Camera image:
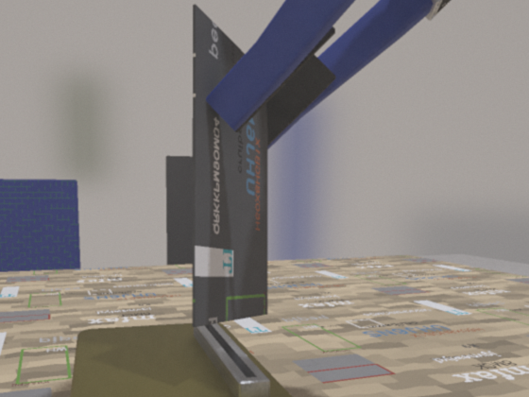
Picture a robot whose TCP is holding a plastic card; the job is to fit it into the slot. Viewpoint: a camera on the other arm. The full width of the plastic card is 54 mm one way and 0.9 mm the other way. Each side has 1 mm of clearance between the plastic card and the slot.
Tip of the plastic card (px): (235, 319)
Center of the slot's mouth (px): (224, 345)
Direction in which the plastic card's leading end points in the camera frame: [0.00, 1.00, -0.02]
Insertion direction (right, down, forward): [0.00, 0.99, 0.15]
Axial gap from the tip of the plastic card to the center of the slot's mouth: 7.5 mm
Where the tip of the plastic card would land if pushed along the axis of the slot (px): (235, 343)
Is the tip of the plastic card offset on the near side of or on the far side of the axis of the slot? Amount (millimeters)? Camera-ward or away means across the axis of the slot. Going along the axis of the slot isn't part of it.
2.0 mm to the far side
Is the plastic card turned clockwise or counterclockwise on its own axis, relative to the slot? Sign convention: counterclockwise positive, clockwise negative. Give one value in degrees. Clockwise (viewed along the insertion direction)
-40
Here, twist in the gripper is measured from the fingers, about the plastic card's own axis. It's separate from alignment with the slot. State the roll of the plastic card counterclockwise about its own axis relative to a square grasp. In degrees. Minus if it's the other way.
-13
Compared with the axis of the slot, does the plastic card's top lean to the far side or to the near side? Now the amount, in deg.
10° to the far side
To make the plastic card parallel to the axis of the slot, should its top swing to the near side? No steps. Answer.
Yes
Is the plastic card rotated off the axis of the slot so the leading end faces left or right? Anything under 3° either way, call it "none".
none
